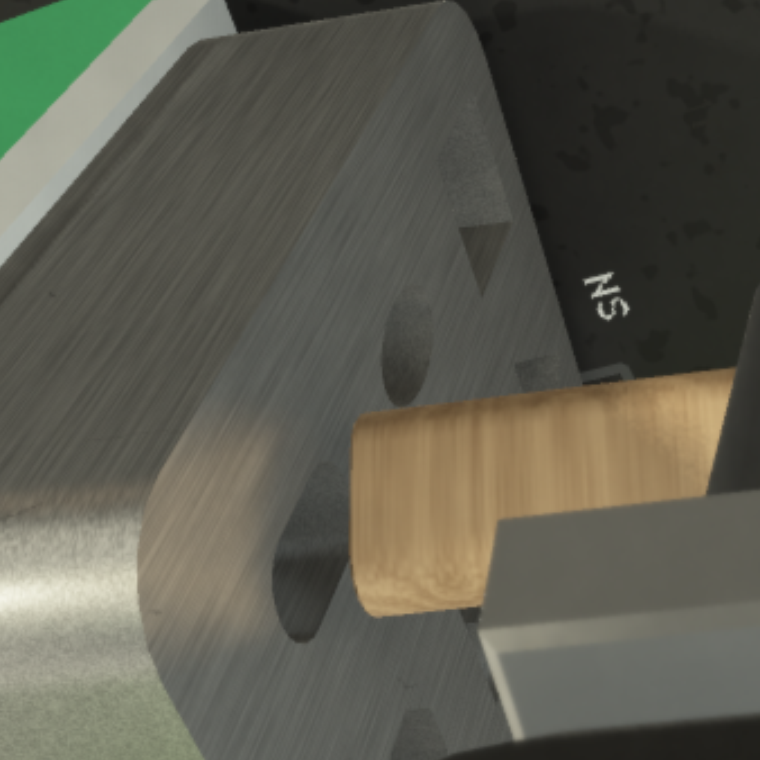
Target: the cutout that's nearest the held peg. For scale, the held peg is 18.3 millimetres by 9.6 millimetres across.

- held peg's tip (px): (366, 514)
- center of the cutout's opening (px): (315, 549)
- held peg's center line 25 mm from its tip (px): (649, 481)
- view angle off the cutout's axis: 64 degrees
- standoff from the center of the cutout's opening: 3.5 mm
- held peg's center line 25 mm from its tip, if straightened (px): (644, 489)
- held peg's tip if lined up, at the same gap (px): (353, 546)
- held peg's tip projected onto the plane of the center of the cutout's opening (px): (329, 517)
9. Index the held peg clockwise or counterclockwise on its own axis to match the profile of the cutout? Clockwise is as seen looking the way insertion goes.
clockwise
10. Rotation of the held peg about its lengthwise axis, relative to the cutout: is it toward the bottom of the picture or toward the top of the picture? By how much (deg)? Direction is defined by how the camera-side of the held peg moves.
down, 31 degrees
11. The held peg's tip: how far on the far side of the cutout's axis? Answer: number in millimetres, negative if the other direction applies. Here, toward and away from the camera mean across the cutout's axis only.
+3.2
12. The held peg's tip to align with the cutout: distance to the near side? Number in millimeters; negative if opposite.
+3.2
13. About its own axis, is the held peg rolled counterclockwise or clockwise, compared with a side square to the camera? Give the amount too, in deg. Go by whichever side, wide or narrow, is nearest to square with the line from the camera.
clockwise, 21 degrees
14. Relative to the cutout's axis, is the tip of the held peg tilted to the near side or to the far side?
near side
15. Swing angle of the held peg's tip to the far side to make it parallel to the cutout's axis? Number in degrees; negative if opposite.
+6
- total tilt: 6 degrees
